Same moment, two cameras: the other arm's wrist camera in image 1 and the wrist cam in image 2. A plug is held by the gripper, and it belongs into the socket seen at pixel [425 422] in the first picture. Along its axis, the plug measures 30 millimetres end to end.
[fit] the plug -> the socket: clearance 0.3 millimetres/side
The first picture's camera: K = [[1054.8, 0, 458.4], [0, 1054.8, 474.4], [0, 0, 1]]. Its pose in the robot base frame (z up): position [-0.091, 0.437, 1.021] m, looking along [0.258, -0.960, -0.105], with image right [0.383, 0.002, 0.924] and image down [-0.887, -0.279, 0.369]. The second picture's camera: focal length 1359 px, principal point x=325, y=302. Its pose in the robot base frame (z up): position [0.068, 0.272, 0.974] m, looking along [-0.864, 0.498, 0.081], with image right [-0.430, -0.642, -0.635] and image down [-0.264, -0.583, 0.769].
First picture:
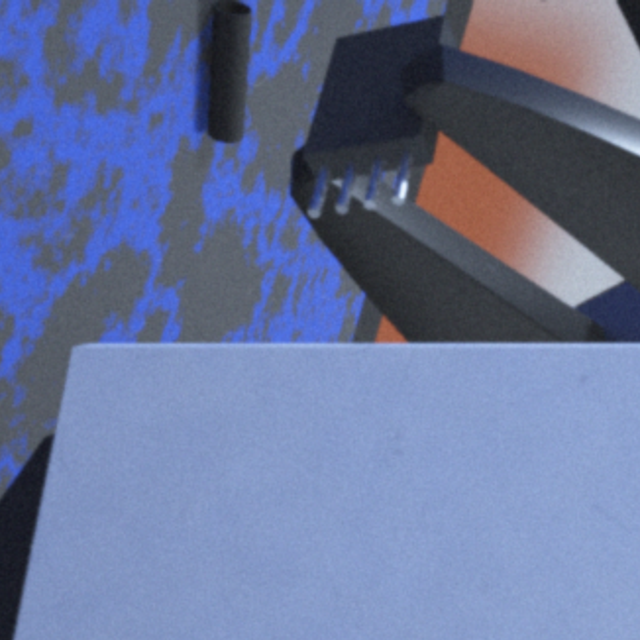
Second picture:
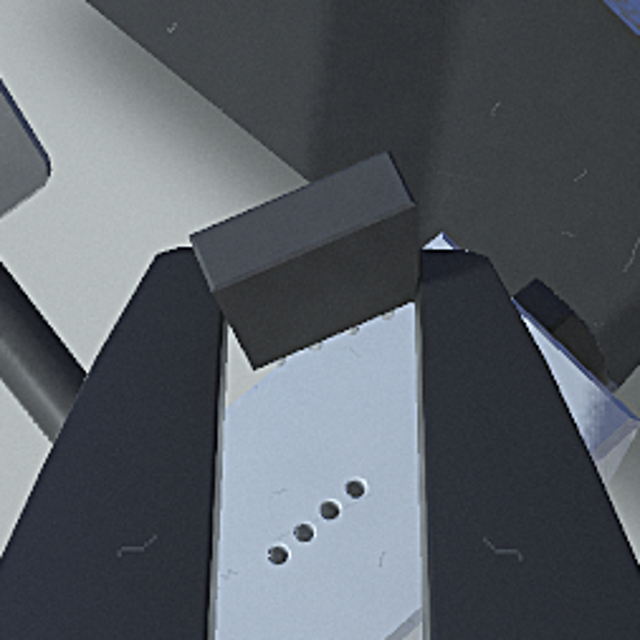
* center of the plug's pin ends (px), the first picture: x=355, y=207
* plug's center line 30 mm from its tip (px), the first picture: x=396, y=40
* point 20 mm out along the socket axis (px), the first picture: x=427, y=274
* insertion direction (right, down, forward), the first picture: [0.00, 0.89, -0.46]
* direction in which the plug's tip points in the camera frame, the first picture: [-0.12, 0.85, -0.52]
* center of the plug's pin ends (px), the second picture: x=332, y=336
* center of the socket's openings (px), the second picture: x=318, y=520
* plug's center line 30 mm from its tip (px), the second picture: x=301, y=219
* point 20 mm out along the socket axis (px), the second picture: x=310, y=460
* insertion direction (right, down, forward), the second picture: [0.03, 0.42, 0.91]
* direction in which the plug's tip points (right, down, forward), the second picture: [0.08, 0.29, 0.95]
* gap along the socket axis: 24.9 mm
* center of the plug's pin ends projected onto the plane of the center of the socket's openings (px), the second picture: x=338, y=429
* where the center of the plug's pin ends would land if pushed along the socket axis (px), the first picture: x=344, y=393
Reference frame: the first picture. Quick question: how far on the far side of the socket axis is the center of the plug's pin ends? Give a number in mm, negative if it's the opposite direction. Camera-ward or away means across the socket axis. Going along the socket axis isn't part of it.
-5.4
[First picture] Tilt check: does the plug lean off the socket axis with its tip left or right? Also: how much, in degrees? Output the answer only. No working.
left, 7°
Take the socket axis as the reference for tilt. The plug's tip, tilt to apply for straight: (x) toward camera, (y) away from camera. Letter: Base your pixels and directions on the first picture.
y
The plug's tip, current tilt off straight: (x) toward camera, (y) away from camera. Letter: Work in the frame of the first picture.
x
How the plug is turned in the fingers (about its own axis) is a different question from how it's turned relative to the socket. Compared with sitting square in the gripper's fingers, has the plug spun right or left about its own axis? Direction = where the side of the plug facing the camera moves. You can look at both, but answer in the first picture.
right
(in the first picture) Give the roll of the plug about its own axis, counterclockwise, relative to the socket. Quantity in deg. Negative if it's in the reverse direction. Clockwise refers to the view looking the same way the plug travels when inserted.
-18
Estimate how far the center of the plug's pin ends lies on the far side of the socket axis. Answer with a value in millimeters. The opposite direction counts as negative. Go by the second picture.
9.7
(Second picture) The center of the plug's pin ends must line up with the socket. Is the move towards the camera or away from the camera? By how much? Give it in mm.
towards, 9.7 mm
